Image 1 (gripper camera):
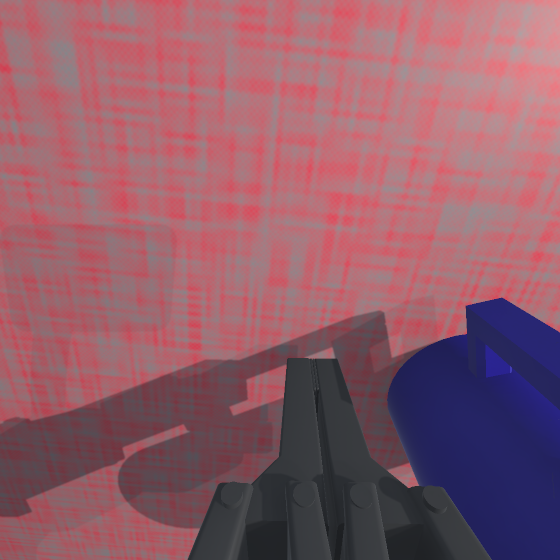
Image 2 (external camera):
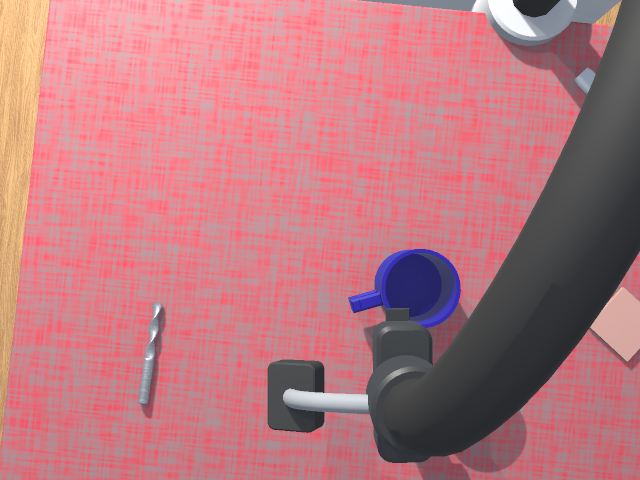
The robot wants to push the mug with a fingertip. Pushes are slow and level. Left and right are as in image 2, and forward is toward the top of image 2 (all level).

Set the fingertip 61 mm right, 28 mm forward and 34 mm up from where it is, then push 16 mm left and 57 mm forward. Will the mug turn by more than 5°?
Yes

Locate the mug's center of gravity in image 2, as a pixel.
(407, 288)
